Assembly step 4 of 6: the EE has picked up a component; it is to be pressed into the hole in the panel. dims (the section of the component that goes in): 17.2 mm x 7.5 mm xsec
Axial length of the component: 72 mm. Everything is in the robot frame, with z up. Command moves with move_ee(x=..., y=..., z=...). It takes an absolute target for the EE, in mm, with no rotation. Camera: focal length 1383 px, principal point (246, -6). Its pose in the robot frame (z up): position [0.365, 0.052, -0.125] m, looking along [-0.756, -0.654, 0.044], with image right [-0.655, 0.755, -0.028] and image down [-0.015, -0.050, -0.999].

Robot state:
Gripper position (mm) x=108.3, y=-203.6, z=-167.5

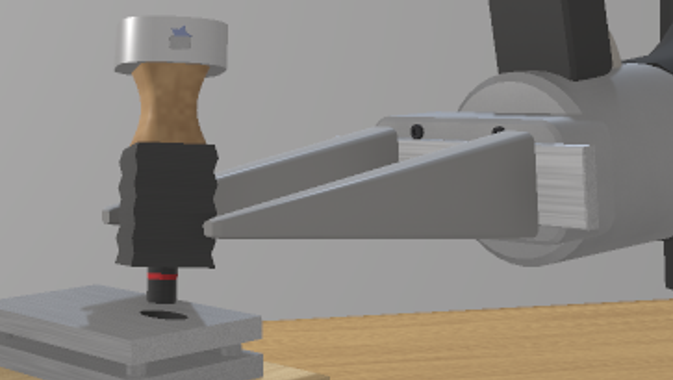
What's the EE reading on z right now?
-167.5 mm
